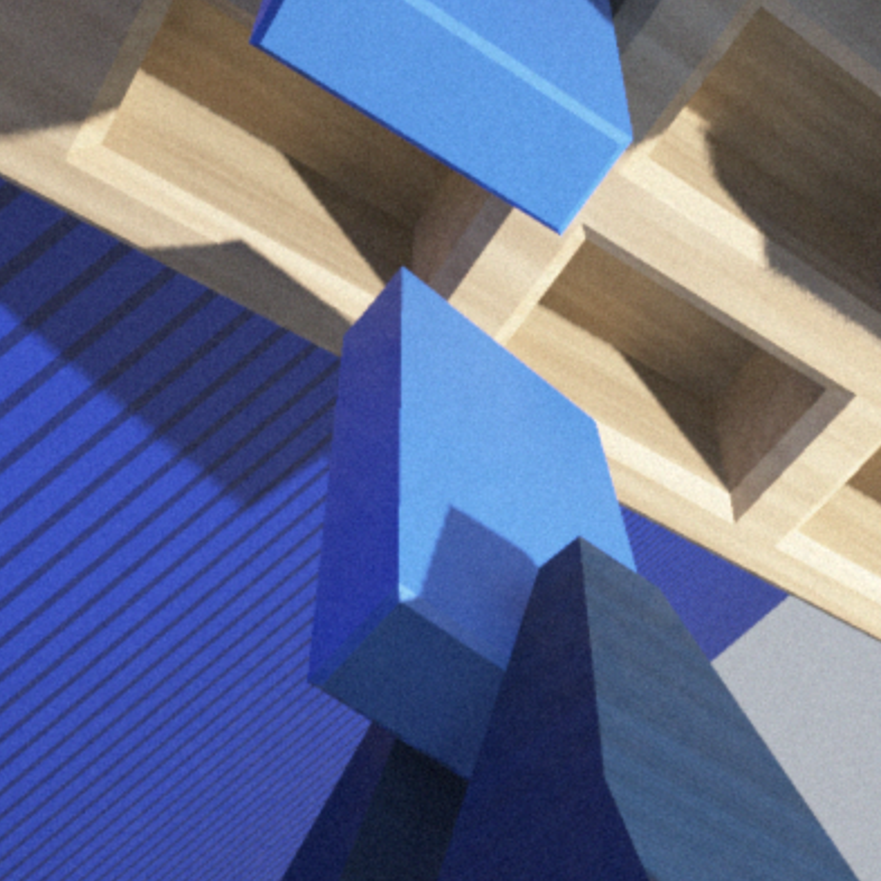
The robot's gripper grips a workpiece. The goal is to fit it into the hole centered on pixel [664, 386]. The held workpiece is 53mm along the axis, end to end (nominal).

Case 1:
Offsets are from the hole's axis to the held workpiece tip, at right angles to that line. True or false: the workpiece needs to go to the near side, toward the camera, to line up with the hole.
False
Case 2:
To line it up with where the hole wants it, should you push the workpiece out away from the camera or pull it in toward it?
Push out
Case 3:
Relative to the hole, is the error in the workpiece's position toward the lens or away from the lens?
Toward the lens
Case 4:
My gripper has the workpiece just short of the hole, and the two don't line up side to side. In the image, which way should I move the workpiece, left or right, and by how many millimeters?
Right, 17.4 mm
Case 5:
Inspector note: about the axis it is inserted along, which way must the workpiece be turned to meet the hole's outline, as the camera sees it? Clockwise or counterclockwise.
counterclockwise
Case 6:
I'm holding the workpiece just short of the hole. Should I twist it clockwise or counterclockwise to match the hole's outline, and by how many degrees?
Counterclockwise, 8 degrees.
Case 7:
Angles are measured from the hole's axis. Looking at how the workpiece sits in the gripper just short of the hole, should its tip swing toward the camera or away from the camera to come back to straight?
Its tip should swing 10° toward the camera.
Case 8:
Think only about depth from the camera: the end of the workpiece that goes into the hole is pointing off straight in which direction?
Away from the camera
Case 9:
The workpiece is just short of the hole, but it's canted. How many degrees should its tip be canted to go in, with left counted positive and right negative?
-4°
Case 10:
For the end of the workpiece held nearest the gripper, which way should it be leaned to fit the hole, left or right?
left
